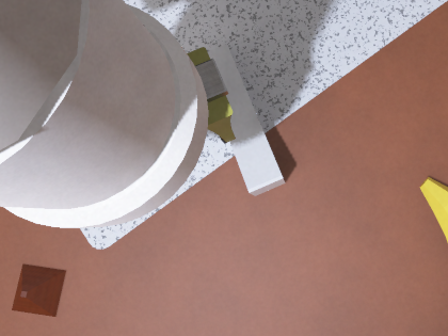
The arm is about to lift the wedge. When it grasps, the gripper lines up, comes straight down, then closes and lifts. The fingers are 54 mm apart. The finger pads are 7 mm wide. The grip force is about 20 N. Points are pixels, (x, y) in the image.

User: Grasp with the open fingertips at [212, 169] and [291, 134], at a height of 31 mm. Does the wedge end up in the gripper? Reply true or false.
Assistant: true
